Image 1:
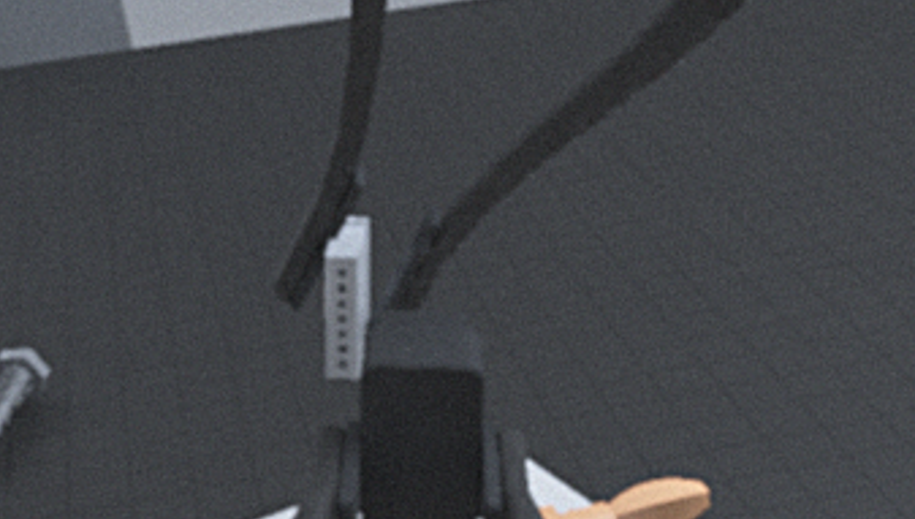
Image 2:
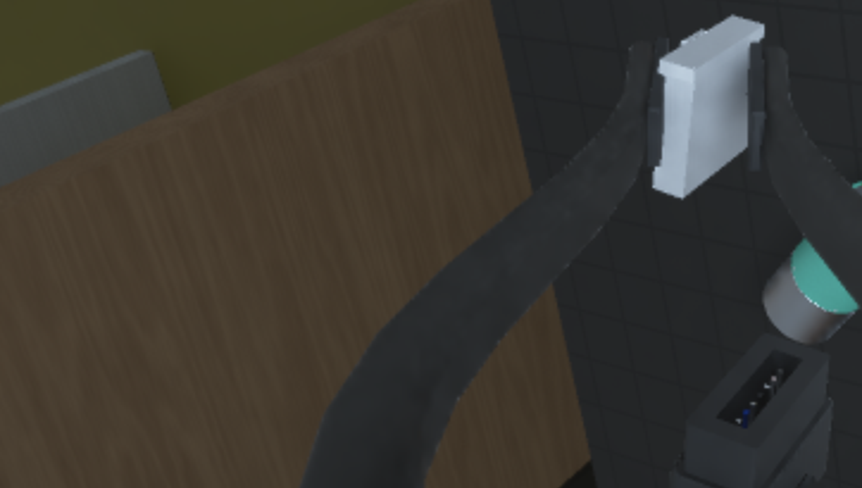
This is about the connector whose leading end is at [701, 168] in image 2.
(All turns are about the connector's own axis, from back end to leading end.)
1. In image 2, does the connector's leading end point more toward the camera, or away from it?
Away

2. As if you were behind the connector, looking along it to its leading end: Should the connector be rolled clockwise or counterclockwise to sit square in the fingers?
Counterclockwise

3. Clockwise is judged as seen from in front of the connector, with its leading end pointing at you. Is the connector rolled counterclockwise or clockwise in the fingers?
Counterclockwise

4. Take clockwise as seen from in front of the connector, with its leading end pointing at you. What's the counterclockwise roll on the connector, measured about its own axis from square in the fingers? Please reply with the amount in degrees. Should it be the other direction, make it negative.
27
